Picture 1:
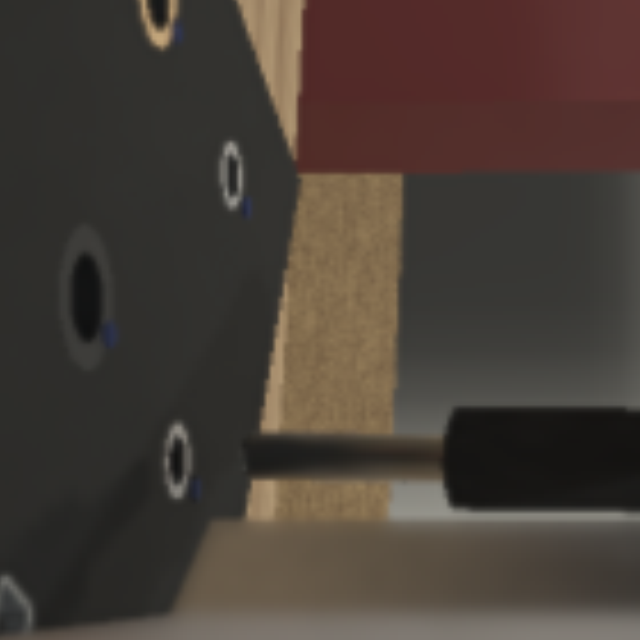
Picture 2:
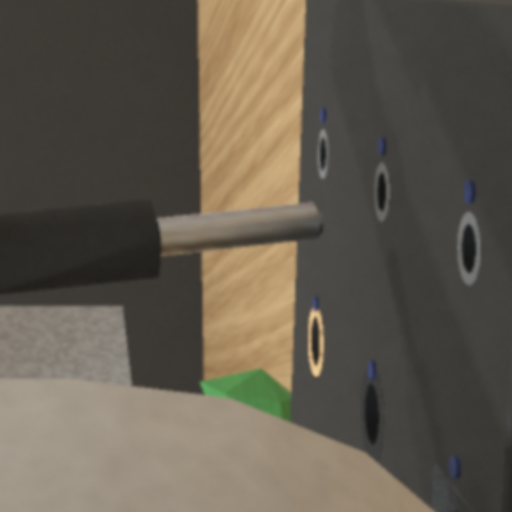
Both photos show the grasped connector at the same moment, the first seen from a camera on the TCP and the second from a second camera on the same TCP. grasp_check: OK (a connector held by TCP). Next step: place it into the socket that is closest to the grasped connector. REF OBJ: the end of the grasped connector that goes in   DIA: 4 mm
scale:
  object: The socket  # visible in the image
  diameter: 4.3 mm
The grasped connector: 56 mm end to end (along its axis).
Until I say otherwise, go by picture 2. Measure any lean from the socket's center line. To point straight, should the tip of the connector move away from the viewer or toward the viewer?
toward
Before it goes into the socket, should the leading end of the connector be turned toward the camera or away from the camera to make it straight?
toward
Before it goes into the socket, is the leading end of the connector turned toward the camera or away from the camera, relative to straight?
away
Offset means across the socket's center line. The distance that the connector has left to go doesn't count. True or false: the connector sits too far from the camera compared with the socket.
False
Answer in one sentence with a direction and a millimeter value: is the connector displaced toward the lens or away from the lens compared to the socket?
It is displaced 0.8 mm toward the lens.
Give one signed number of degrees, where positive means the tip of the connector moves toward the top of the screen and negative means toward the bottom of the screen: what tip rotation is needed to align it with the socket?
-7
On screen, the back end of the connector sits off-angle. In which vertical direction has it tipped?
Down
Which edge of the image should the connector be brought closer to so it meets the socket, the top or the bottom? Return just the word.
top
